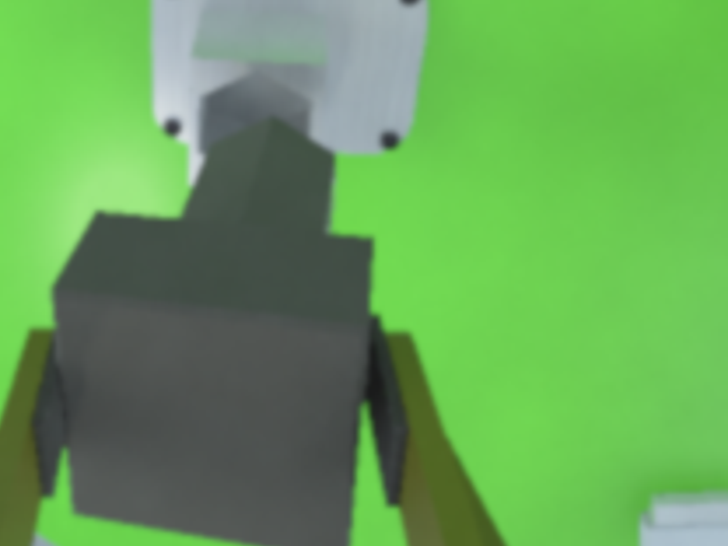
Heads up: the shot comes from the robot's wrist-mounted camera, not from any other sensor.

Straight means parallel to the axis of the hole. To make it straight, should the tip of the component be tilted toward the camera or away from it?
The tip should be tilted 5° toward the camera.
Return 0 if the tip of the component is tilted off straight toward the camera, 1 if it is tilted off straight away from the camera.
1
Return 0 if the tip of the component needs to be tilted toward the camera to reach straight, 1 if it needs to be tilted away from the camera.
0
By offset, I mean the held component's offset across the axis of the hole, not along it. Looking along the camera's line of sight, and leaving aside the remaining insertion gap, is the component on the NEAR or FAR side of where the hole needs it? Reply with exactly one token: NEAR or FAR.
NEAR
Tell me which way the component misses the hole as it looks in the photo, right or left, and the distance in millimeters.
Right, 4.6 millimeters
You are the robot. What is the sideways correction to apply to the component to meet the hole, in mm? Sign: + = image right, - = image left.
-4.6 mm
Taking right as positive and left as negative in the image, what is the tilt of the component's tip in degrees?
6°
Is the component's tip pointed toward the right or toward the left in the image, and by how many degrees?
Toward the right, 6°
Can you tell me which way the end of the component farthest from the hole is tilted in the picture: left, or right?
Left
